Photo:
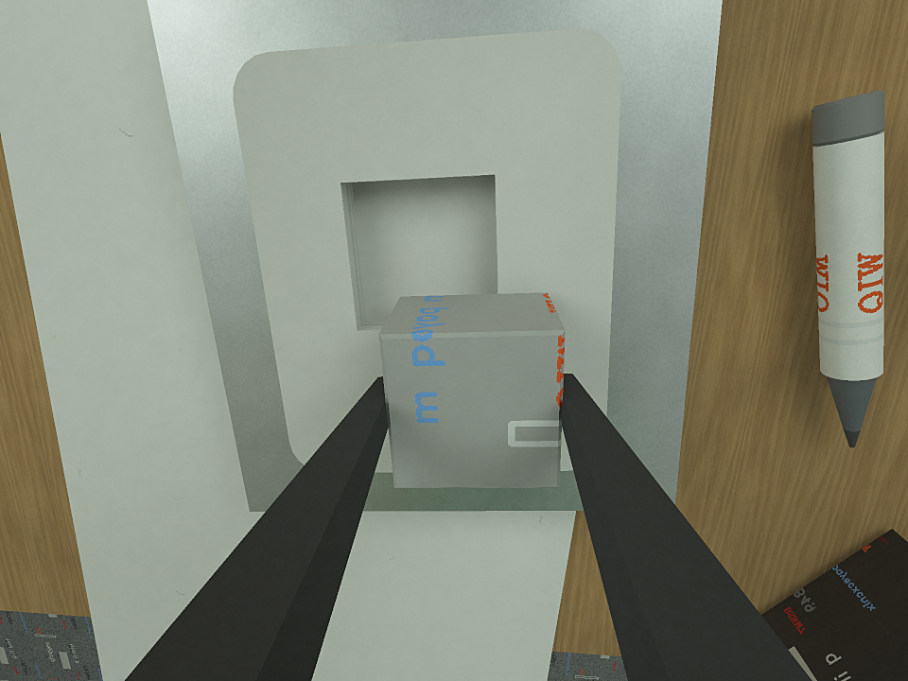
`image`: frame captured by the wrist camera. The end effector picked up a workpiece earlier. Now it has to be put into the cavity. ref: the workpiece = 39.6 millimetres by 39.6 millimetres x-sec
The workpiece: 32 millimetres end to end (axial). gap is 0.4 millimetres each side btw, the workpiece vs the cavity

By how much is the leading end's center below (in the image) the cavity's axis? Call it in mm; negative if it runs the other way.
29.2
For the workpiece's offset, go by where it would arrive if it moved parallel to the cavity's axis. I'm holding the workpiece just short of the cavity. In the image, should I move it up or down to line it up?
up
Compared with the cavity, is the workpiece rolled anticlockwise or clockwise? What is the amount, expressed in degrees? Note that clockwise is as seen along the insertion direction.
1° clockwise
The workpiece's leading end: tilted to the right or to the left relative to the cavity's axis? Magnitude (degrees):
1° left
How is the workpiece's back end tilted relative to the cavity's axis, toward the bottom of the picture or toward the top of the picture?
down
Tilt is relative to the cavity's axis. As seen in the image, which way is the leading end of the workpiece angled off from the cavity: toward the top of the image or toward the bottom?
top
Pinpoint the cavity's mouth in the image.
(422, 256)
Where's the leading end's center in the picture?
(475, 361)
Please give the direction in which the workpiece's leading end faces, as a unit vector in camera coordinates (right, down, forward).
[0.05, -0.35, 0.94]
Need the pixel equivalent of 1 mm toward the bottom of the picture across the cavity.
3.7
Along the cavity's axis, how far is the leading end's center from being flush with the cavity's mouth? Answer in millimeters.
Hard to tell from nearly end-on: roughly 0 to 14 mm. A side view would help.
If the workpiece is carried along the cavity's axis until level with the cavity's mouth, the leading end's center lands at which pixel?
(475, 359)
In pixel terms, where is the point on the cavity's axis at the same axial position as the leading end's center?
(421, 257)
